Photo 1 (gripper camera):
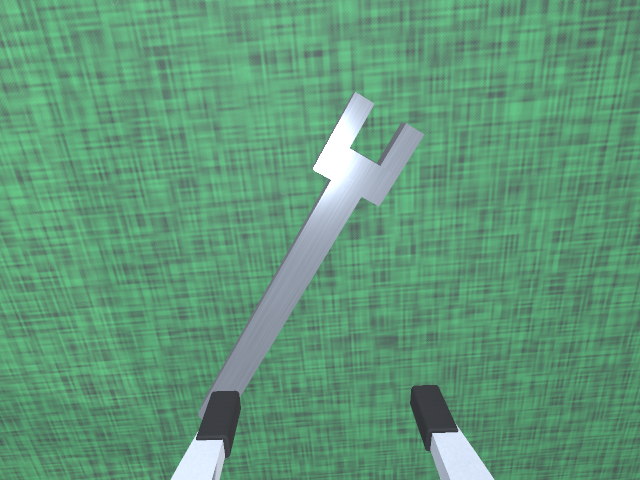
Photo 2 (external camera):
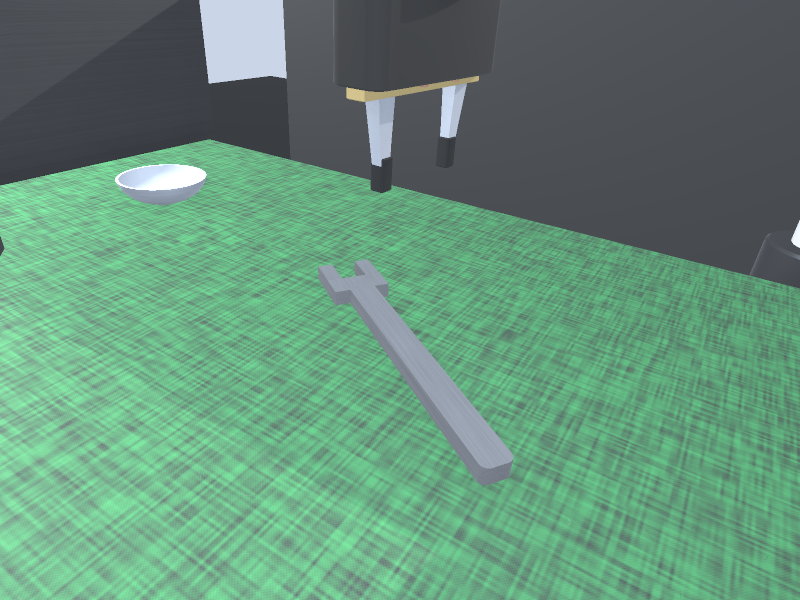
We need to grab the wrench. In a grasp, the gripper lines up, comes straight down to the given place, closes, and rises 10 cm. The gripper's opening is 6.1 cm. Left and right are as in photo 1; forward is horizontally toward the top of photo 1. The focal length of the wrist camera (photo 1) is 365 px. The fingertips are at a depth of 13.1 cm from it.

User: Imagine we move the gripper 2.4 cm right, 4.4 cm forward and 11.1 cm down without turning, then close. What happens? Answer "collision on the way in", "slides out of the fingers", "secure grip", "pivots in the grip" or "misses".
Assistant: pivots in the grip

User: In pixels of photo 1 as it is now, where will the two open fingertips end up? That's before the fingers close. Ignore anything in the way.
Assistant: [308, 203] and [408, 201]

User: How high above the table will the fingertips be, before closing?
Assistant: 0.7 cm
